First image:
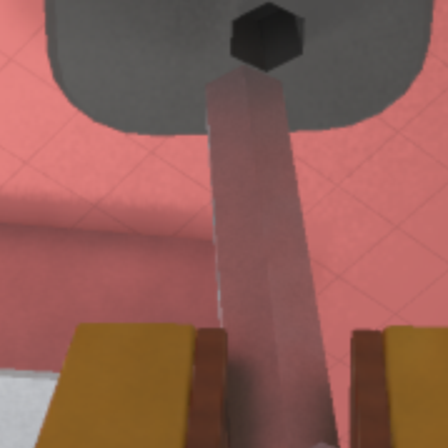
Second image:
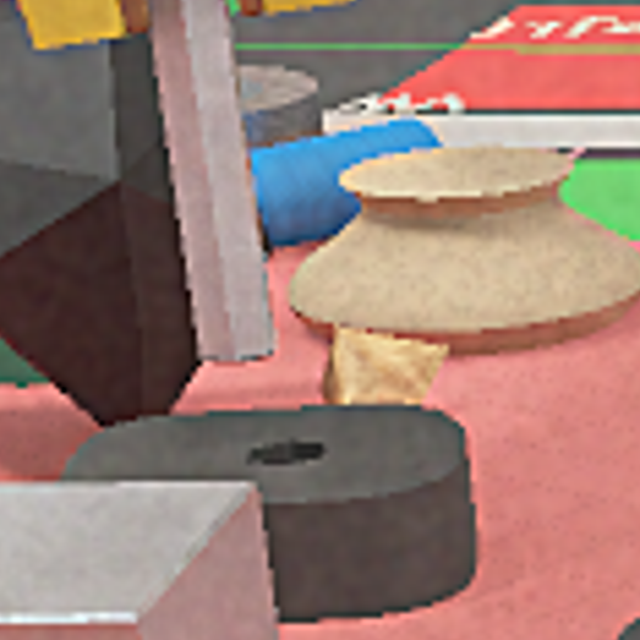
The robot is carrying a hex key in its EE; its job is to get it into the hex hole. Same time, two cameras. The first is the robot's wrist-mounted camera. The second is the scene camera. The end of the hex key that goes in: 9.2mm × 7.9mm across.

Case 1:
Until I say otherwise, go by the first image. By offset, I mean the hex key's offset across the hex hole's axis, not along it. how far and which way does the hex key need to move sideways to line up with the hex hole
3.6 mm right

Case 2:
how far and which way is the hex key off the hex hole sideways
3.6 mm left

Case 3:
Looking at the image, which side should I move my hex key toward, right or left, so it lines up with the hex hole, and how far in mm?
Right, 3.6 mm

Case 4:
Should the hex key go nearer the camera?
No
